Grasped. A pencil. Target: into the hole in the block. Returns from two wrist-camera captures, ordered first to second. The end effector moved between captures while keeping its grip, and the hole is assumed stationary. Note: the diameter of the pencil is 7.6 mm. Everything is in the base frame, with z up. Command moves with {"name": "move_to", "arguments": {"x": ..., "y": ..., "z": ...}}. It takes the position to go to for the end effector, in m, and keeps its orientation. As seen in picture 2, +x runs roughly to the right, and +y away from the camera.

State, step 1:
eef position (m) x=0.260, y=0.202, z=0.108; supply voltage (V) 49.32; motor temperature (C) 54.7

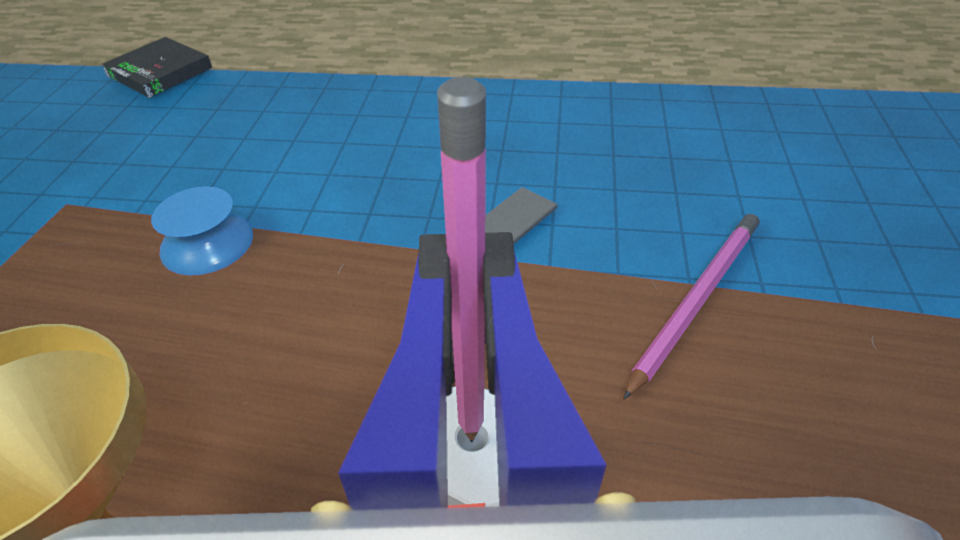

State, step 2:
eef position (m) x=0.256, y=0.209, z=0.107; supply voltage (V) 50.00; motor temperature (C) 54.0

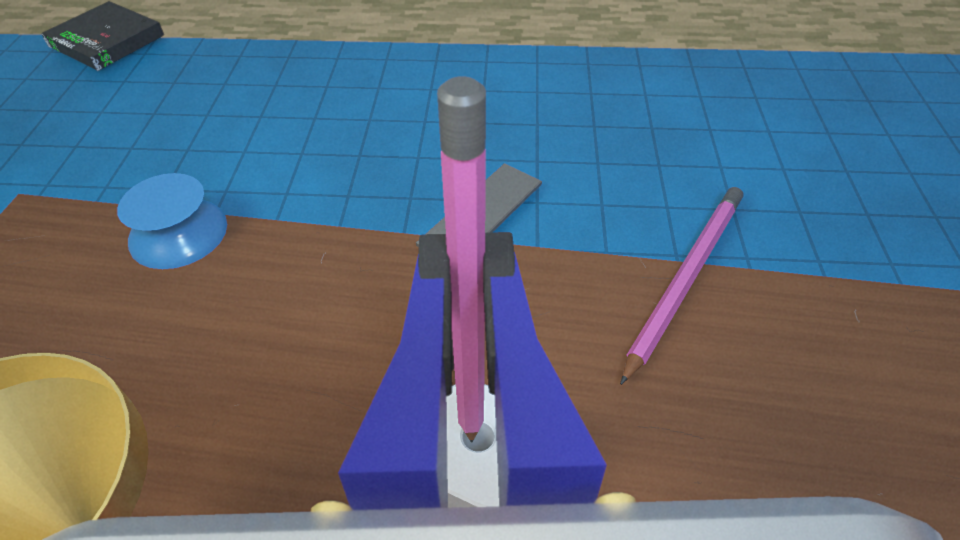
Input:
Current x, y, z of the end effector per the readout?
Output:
x=0.256, y=0.209, z=0.107
